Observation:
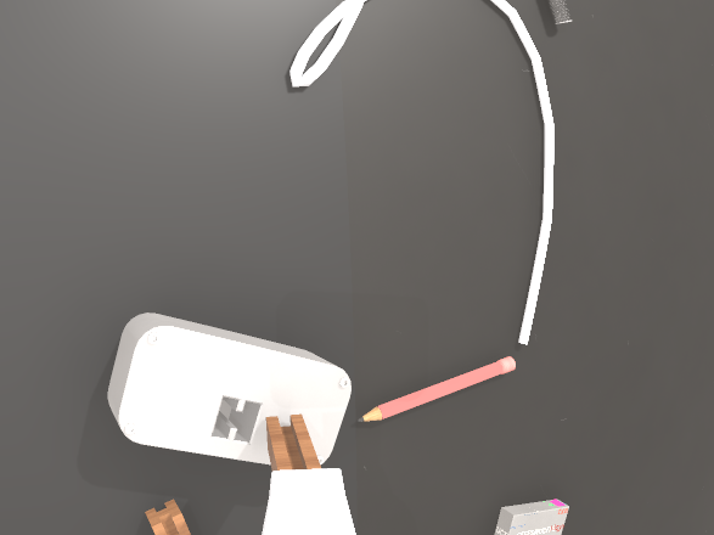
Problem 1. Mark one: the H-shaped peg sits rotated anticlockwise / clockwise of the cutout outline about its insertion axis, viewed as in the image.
anticlockwise
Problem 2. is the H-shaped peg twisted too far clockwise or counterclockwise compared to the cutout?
counterclockwise
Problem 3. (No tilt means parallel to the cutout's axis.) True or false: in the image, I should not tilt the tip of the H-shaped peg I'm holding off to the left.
False
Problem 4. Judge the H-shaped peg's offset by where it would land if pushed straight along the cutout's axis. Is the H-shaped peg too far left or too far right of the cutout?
right
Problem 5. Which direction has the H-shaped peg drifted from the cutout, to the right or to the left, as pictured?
It has drifted to the right.
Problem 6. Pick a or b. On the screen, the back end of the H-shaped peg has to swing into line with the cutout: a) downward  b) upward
b
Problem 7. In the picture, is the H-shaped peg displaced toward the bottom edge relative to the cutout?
Yes
